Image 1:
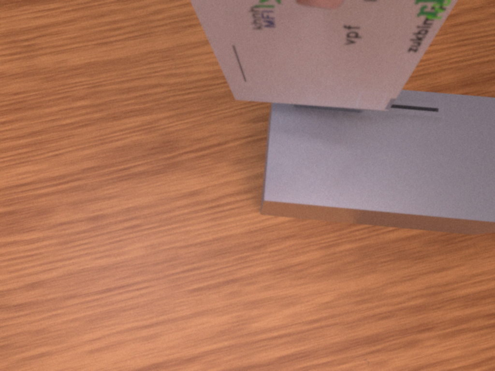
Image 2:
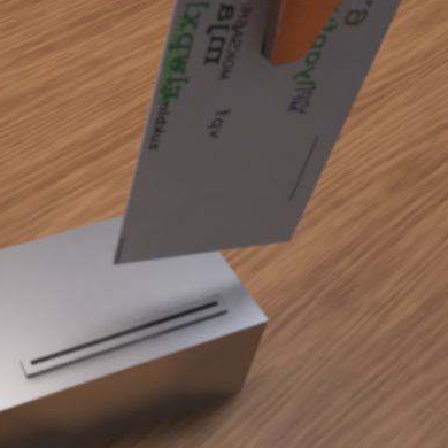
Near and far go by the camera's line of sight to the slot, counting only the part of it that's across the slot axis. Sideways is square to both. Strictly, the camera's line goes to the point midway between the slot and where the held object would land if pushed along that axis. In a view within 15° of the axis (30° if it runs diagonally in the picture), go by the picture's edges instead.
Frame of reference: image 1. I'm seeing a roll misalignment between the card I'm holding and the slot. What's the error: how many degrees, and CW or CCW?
3° CW
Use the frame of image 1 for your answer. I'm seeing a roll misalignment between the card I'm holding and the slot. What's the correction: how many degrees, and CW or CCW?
3° CCW
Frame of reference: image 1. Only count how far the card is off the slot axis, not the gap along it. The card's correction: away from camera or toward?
Away from the camera.
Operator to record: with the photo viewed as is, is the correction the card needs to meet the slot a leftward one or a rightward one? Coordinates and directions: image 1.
Rightward
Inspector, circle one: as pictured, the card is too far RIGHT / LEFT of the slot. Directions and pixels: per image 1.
Left
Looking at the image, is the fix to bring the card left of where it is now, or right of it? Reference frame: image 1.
The fix is to bring it right.
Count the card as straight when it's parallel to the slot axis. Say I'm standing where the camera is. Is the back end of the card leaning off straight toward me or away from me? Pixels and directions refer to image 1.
Toward
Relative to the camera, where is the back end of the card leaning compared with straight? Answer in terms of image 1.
Toward the camera
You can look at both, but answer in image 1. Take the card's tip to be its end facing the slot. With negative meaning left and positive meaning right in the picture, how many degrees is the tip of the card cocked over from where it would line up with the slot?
7°
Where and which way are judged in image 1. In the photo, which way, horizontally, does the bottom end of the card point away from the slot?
Right
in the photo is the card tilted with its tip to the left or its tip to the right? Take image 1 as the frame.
right
